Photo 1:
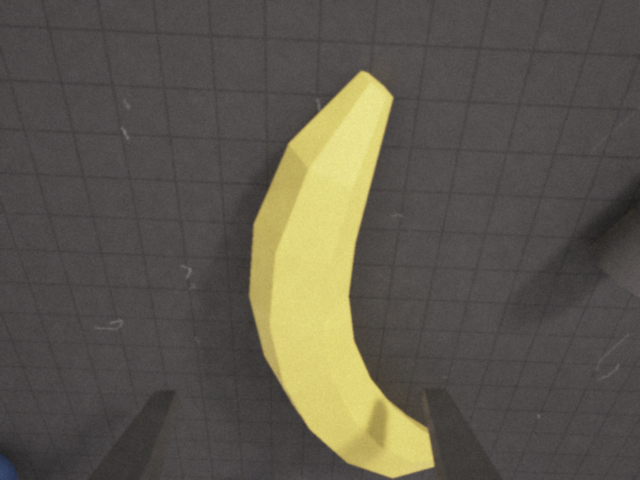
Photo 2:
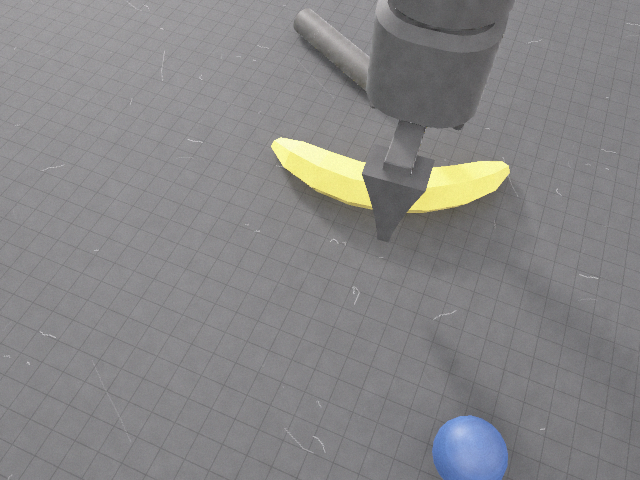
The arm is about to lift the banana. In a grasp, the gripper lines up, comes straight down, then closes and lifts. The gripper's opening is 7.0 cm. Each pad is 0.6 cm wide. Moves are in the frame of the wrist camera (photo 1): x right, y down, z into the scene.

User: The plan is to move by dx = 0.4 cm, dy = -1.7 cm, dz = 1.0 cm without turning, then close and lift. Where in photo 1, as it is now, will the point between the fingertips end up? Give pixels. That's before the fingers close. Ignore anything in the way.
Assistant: [315, 330]

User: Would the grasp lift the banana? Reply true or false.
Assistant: true

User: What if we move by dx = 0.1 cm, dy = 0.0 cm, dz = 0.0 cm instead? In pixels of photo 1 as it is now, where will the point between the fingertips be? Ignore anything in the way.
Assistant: [303, 395]

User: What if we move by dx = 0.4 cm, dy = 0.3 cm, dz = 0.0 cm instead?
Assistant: [312, 404]

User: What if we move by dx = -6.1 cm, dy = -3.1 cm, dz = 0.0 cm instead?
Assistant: [85, 285]

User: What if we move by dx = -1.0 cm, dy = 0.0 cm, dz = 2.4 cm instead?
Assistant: [271, 372]
